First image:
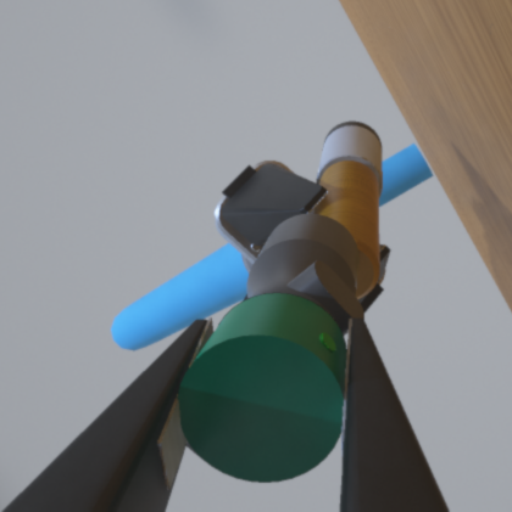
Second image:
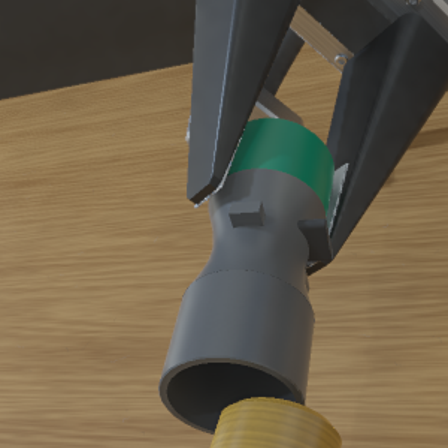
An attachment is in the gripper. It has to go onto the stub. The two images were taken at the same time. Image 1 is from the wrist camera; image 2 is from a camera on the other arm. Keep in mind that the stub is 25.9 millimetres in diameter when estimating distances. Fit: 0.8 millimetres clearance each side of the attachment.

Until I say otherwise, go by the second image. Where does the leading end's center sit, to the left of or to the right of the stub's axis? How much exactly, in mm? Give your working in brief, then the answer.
Leading end at [232, 401], stub at [283, 423]
Gap along the axis ≈ 2.7 mm
Pushed straight on, it lands at [228, 412]
Its miss has a component of 55.5 px to the left
Scale that way ≈ 4.8 px/mm
Offset = 55.5 / 4.8 = 11.6 mm
=> Left, 11.6 mm
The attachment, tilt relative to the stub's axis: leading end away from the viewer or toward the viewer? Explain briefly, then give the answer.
Leading end at [232, 401]
50 mm back along its center line: [263, 238]
If it were straight, that would be at [287, 225]
The difference has a component of 16.9 px away from the viewer
At about 2.47 px/mm, that's 16.9 / 2.47 = 6.8 mm
Its back end leans asin(6.8 / 50) = 8° that way, so its leading end points toward the viewer
=> Toward
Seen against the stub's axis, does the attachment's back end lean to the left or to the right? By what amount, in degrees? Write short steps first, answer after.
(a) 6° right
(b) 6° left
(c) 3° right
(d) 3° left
Leading end at [232, 401]
50 mm back along its center line: [263, 238]
If it were straight, that would be at [287, 225]
The difference has a component of 20.2 px to the left
At about 4.0 px/mm, that's 20.2 / 4.0 = 5.0 mm
Its back end leans asin(5.0 / 50) = 6° that way, so its leading end points to the right
=> b
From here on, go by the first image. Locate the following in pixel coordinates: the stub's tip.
[341, 273]
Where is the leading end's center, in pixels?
[311, 258]
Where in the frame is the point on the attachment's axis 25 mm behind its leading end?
[300, 292]
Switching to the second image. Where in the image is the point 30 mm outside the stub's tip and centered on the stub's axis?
[313, 307]
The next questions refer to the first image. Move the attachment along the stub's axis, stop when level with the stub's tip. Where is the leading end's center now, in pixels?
[312, 254]
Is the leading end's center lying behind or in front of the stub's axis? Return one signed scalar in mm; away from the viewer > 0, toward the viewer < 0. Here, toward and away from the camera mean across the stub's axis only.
-5.9
